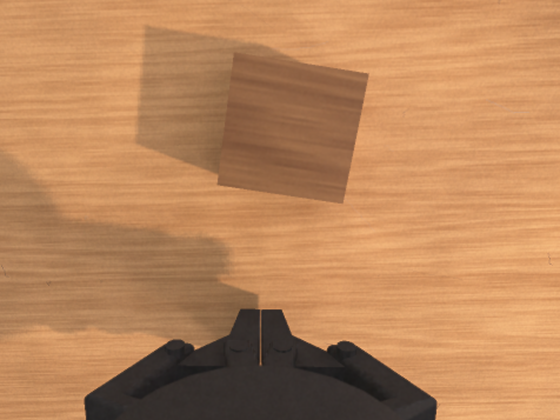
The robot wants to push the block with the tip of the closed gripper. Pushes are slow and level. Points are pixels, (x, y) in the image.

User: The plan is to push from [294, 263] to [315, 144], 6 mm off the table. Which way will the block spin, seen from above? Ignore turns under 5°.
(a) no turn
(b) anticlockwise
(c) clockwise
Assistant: b
